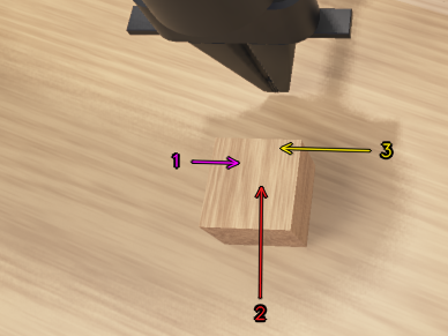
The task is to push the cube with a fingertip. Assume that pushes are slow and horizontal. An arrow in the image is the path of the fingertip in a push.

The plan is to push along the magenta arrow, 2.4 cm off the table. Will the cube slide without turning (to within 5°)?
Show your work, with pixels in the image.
The push goes from [192, 161] to [237, 163].
In the image, it goes mostly right.
The center of mass is at [262, 193].
The push's line passes above the center of mass.
Pushing right, above the center of mass, turns it clockwise.
Answer: No
